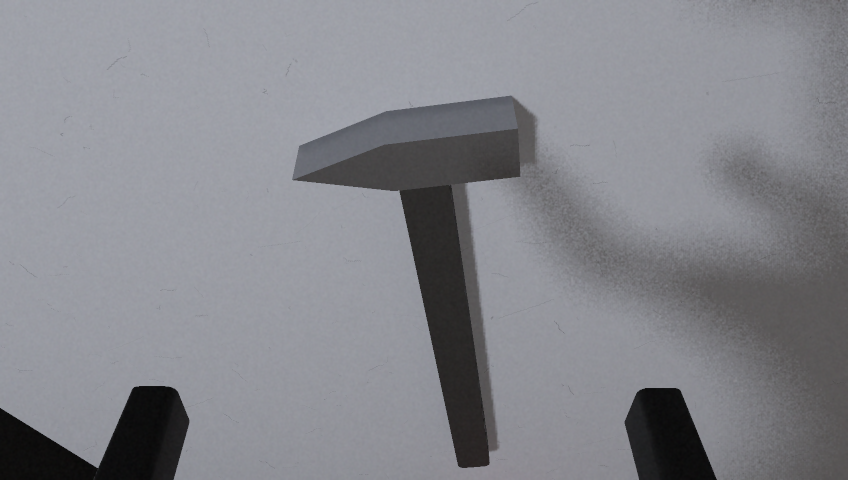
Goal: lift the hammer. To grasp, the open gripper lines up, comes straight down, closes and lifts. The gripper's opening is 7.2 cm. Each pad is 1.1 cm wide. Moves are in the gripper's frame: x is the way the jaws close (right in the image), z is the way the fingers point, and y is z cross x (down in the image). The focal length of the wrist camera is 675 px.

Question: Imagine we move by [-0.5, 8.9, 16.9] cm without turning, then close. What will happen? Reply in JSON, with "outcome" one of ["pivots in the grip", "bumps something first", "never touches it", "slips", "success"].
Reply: {"outcome": "success"}

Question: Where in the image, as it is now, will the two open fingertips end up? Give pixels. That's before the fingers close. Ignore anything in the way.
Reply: [314, 180] and [480, 182]

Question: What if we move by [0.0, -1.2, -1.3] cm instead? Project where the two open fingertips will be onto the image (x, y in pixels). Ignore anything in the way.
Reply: [134, 442] and [670, 443]

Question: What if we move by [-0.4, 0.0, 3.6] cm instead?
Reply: [207, 248] and [567, 251]

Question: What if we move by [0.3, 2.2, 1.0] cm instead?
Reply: [237, 423] and [605, 424]

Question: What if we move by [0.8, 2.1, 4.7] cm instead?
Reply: [288, 280] and [596, 282]

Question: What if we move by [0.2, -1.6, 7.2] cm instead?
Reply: [256, 83] and [581, 87]

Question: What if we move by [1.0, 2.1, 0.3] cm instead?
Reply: [266, 455] and [651, 455]
